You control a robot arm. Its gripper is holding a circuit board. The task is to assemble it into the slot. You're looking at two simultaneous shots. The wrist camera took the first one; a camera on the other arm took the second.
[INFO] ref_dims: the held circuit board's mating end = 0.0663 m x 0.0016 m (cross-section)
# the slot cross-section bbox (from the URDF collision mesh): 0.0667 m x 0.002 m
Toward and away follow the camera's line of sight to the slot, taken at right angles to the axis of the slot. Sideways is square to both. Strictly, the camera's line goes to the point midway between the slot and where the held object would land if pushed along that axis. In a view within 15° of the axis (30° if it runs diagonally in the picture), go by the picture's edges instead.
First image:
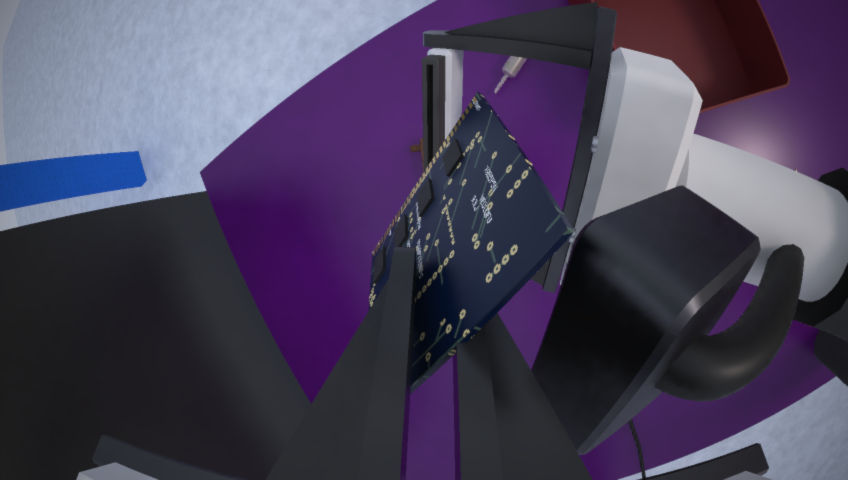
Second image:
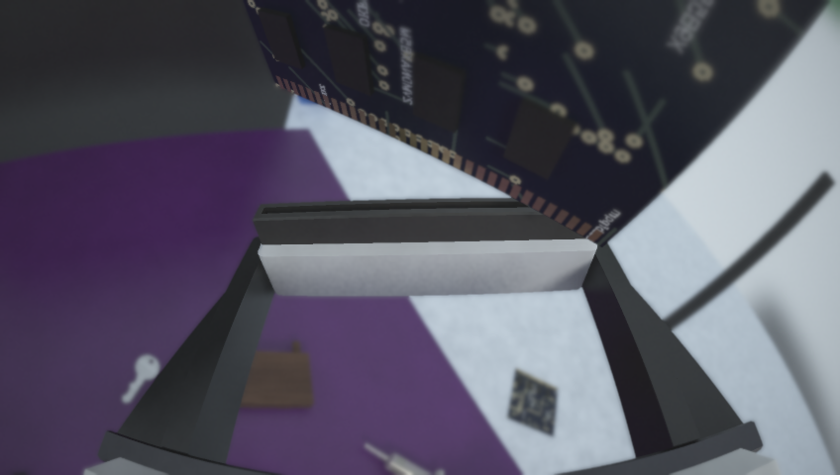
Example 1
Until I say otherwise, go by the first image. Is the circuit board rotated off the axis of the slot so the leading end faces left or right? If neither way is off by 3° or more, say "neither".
left
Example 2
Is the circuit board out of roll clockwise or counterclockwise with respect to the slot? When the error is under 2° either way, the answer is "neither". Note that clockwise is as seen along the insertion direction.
clockwise
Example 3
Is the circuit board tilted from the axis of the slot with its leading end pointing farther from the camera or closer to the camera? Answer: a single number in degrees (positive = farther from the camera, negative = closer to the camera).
16
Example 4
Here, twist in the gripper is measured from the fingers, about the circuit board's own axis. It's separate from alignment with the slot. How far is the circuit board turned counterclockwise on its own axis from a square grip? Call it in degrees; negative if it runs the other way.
-31
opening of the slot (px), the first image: (430, 159)
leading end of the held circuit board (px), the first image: (421, 180)
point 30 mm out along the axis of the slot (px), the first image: (392, 205)
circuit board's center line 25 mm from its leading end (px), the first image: (426, 226)
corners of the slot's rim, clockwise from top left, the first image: (426, 66), (432, 67), (433, 234), (428, 233)
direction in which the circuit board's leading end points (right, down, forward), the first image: [-0.06, -0.61, 0.79]
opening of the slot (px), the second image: (426, 205)
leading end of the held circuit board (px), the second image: (422, 148)
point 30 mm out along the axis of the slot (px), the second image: (423, 47)
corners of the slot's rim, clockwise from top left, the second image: (267, 207), (585, 201), (588, 207), (264, 213)
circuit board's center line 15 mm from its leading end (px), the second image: (422, 83)
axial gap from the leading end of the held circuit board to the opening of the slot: 13.5 mm
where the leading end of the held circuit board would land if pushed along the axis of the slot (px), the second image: (423, 212)
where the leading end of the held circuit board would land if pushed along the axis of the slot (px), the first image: (435, 162)
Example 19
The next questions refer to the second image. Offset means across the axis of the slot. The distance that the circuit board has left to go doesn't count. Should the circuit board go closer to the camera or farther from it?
Farther
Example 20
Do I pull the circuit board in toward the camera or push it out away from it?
Push it out away from the camera, 2.0 mm.
